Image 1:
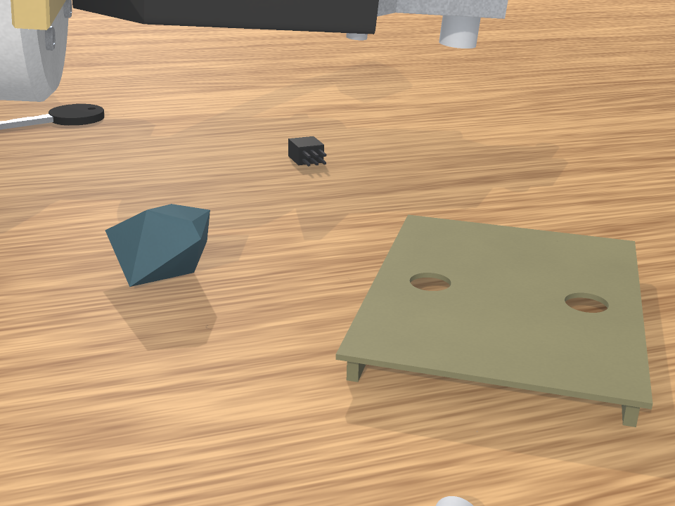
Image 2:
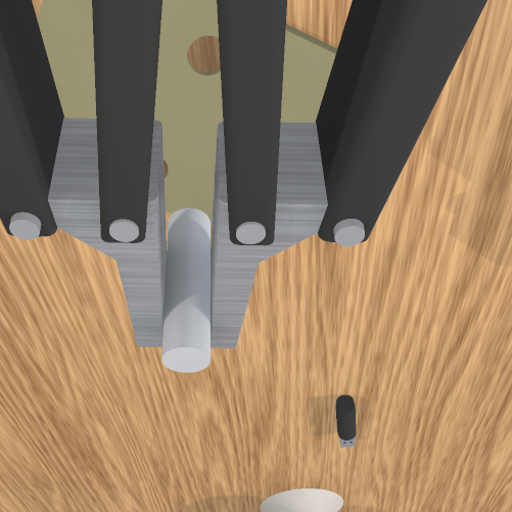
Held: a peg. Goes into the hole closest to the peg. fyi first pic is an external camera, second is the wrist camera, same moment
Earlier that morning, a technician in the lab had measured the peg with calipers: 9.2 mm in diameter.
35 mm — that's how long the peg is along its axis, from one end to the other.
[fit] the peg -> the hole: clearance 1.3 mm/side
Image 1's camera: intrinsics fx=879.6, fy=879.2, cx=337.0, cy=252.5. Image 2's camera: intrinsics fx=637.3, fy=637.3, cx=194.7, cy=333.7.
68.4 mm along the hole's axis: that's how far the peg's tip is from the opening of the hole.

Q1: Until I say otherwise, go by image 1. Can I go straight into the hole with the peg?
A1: Not yet. Tilt the peg's tail end 4 degrees left, pivoting on its tip. Move the peg 2.4 mm left and 5.6 mm to the far side. Then guide it straight in.
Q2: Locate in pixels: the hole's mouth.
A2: [430, 281]
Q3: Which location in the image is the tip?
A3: [457, 44]
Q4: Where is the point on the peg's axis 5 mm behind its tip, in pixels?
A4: [460, 23]
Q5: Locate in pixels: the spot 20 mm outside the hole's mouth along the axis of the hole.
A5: [435, 216]
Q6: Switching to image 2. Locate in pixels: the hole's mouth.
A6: [208, 56]
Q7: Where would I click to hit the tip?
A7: [189, 223]
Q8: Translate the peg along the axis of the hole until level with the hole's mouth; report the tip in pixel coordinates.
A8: [186, 58]
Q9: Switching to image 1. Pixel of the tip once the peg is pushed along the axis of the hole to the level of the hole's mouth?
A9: [438, 291]
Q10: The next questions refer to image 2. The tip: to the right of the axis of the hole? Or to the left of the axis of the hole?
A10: left
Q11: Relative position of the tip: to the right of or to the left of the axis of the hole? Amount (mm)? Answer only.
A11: 6.1 mm left
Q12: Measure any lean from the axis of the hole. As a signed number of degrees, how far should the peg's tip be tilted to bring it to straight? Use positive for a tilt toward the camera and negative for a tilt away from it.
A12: -4°
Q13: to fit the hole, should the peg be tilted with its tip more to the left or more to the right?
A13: left
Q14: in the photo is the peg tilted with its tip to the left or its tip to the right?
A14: right
